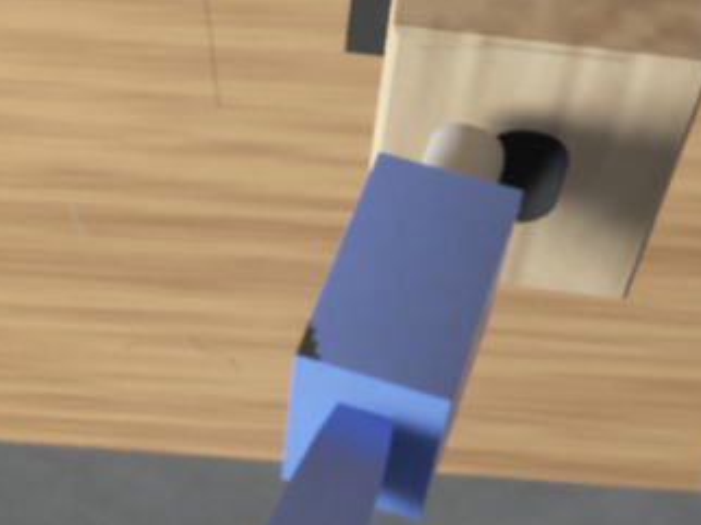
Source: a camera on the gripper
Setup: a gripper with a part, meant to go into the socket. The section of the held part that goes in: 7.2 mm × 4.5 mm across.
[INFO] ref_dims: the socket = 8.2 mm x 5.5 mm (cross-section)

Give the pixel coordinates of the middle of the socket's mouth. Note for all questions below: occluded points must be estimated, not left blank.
(518, 178)
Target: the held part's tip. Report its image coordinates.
(463, 166)
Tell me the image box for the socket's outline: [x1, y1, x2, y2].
[470, 129, 569, 223]
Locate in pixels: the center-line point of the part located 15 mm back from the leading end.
(391, 359)
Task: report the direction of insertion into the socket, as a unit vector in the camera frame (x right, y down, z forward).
[0.15, -0.87, 0.48]
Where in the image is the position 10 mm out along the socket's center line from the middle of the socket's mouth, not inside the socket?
(509, 305)
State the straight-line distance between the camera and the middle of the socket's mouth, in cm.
10.6 cm
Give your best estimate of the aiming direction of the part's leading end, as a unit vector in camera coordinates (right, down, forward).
[0.34, -0.83, 0.44]
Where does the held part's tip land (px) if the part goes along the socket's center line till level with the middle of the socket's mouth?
(466, 136)
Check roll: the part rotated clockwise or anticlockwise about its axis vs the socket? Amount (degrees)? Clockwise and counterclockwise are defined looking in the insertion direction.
0 degrees
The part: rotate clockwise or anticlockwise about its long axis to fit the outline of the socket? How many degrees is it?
0 degrees
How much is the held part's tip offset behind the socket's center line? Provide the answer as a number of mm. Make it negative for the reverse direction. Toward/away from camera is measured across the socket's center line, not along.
-3
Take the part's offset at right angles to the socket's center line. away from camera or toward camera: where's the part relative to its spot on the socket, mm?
toward camera, 3 mm
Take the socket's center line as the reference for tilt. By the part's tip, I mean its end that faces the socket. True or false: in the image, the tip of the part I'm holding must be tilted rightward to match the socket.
False
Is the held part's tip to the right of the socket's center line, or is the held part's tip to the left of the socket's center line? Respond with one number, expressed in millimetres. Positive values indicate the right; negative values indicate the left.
-3
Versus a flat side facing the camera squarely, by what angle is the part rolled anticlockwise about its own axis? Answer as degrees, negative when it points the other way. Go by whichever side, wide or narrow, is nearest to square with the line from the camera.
6
